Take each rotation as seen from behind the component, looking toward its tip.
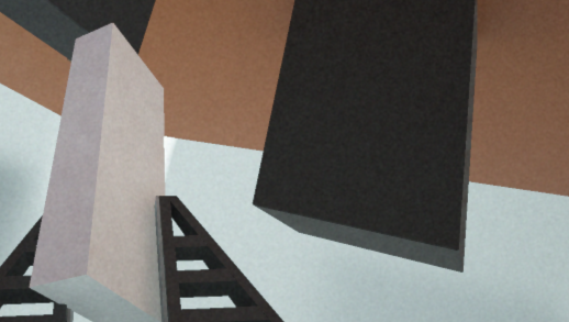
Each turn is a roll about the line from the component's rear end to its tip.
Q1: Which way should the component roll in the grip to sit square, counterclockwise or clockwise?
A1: Clockwise
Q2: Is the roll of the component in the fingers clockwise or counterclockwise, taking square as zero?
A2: Counterclockwise
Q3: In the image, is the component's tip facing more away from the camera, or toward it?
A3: Away
